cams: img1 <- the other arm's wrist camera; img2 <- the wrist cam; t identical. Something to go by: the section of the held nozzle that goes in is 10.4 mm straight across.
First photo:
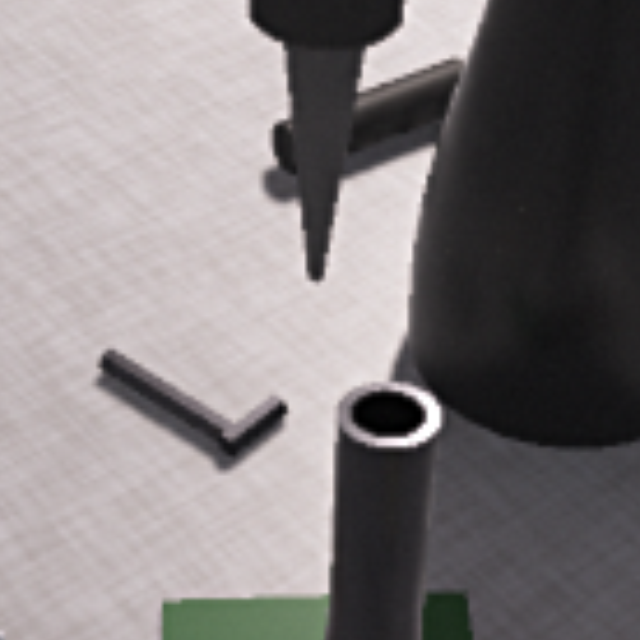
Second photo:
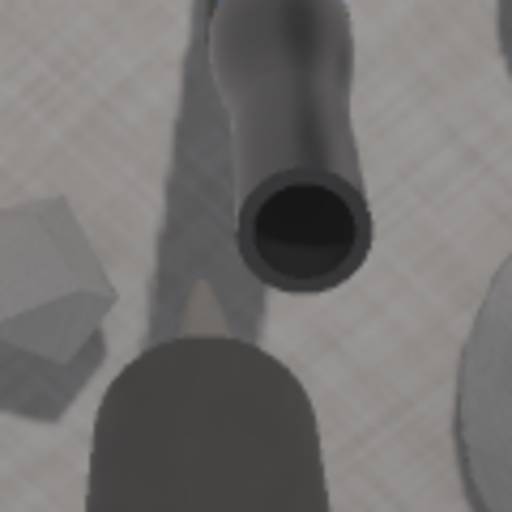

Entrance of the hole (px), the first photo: [388, 413]
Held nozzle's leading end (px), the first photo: [315, 278]
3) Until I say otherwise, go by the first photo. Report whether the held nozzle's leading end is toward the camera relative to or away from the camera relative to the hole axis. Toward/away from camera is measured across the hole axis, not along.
Away
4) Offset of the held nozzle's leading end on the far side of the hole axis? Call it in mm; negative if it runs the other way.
2
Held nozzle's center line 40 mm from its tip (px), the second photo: [206, 464]
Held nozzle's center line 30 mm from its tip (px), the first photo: [324, 60]
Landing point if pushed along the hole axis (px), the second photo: [202, 214]
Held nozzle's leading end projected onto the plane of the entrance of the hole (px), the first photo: [312, 399]
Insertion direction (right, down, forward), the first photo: [-0.03, 0.75, 0.66]
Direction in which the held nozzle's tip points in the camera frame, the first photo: [-0.04, 0.78, 0.62]
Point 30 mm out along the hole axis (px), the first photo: [401, 227]
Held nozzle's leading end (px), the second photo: [202, 289]
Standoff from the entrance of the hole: 20 mm
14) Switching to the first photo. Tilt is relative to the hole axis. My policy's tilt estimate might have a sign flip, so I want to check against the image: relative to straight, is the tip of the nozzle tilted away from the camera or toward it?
The tip is tilted toward the camera.
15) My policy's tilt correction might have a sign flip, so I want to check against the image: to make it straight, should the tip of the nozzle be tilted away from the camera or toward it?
The tip should be tilted away from the camera.
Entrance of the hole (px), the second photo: [304, 231]
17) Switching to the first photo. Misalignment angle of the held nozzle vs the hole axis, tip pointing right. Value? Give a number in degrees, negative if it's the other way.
-1
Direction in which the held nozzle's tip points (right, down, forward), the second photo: [0.02, -0.23, 0.97]
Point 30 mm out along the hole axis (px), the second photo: [319, 350]
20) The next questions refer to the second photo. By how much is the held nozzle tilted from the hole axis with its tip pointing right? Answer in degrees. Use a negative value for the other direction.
-1
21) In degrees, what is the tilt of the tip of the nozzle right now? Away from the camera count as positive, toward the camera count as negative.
+3°
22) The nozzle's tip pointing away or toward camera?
away
